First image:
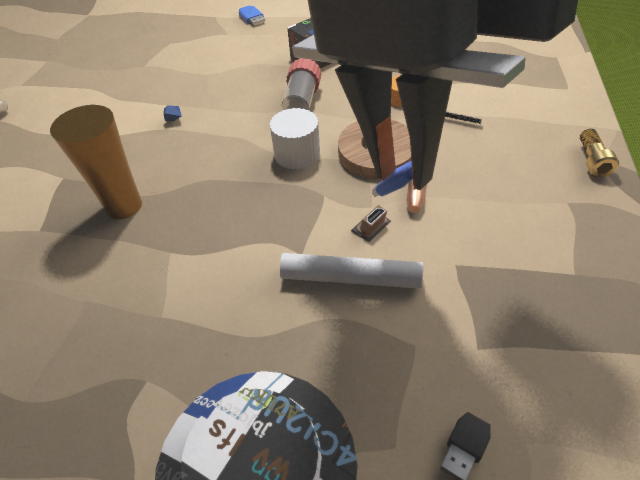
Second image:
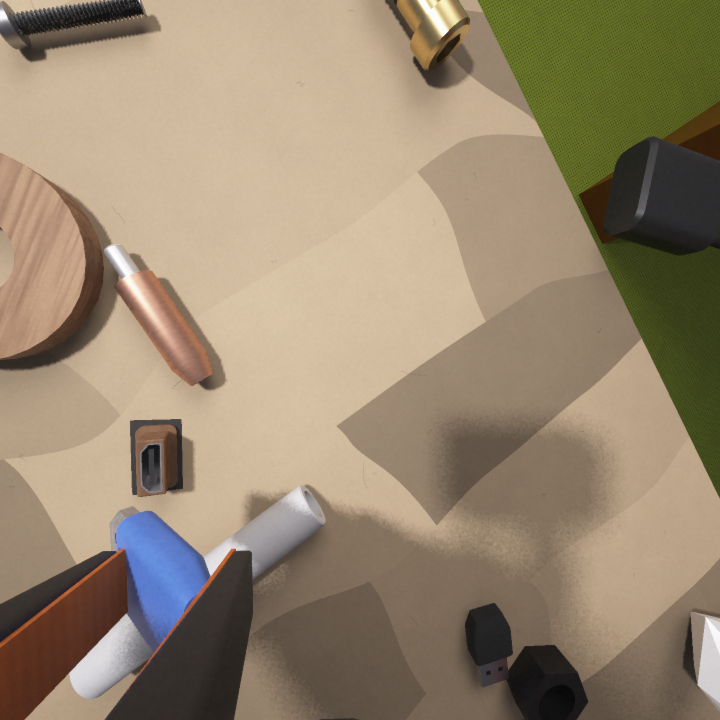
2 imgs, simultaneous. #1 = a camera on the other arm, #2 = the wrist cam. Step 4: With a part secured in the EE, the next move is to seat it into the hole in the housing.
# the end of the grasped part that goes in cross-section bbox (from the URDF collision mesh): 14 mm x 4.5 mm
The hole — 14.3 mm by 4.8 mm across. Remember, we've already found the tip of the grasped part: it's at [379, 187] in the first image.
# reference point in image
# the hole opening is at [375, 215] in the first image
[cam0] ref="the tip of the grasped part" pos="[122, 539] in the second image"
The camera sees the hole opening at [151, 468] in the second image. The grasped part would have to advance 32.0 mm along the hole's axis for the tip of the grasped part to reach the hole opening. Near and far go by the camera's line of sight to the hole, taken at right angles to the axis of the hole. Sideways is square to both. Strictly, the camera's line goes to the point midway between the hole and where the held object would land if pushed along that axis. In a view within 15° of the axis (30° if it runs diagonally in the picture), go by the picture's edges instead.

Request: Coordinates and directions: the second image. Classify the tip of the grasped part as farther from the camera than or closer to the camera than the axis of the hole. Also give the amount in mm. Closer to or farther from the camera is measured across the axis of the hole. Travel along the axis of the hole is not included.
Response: Farther, 4.4 mm

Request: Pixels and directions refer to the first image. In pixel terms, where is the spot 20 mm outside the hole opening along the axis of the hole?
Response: [381, 196]

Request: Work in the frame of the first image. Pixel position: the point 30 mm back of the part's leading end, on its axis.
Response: [408, 173]

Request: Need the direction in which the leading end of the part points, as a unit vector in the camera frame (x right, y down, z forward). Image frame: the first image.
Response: [-0.40, 0.15, 0.90]

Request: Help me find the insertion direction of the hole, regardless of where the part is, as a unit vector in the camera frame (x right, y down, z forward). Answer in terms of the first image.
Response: [-0.09, 0.54, 0.84]

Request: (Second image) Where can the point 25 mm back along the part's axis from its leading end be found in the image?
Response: [172, 597]

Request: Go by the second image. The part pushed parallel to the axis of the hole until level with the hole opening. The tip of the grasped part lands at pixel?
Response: [150, 483]

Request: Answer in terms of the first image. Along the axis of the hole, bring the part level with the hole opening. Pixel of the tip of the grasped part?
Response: [370, 218]

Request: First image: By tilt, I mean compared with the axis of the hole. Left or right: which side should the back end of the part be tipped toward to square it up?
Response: Left

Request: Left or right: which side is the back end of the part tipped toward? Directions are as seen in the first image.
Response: Right

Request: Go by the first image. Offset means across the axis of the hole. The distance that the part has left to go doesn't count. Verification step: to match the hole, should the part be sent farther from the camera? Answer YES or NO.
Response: YES

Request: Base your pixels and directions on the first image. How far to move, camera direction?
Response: 4.0 mm away from the camera.
